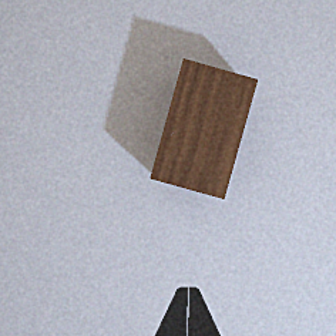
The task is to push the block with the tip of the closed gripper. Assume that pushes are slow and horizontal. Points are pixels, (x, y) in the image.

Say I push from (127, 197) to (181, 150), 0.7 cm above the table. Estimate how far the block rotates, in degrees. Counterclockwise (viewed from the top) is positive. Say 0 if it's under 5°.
0
